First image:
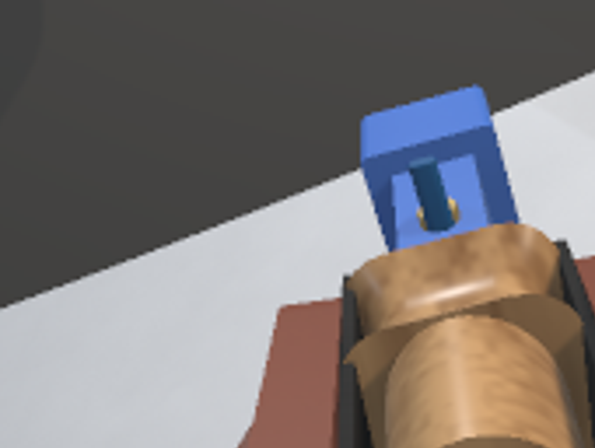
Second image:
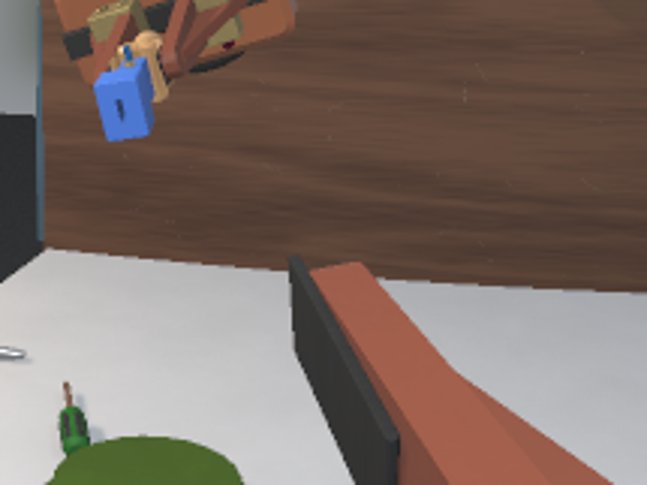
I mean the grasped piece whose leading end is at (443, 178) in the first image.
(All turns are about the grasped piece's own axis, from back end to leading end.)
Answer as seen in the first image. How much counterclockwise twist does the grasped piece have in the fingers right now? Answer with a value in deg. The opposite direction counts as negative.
7
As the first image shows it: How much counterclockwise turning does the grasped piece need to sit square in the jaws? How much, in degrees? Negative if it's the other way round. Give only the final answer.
-7
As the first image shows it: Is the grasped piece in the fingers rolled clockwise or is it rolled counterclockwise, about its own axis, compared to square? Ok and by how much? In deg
Counterclockwise, 7 deg
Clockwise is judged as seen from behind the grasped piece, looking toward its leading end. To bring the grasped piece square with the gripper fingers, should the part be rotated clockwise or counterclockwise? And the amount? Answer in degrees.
Clockwise, 7 deg
